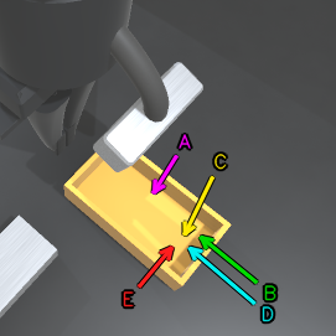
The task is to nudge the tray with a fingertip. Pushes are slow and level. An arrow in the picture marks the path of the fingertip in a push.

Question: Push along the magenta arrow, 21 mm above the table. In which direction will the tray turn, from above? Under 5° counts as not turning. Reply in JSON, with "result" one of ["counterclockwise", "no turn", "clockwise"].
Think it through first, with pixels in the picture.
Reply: The push goes from (176, 156) to (154, 191).
In the picture, it goes mostly down.
The center of mass is at (142, 210). Projected to the push's height, it's at (145, 206).
The push's line passes through the center of mass.
Pushing down, through the center of mass, slides it with almost no turn.
Answer: {"result": "no turn"}
